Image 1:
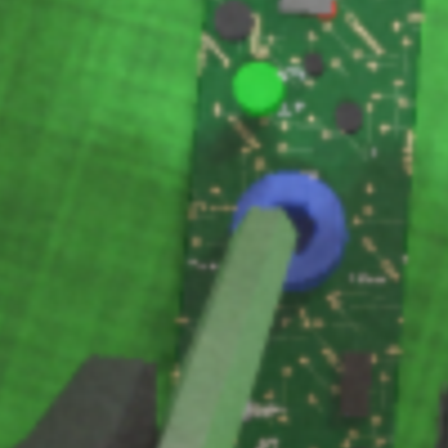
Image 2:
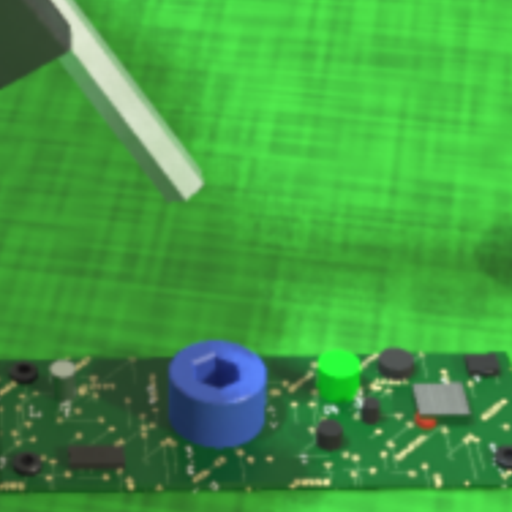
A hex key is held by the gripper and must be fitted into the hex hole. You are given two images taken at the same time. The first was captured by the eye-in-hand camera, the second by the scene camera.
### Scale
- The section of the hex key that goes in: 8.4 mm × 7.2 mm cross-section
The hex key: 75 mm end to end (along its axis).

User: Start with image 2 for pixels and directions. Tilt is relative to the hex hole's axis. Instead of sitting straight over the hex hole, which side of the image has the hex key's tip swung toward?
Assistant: Right
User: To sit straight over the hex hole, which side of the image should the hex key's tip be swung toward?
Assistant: Left
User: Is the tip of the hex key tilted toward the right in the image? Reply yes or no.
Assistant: yes
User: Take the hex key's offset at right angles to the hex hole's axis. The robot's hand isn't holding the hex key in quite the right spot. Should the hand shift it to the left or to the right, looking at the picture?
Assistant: It should shift it to the right.
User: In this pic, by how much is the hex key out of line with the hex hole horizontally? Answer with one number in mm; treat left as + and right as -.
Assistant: +6.6 mm
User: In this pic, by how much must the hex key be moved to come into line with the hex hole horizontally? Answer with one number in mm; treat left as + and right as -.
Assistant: -6.6 mm
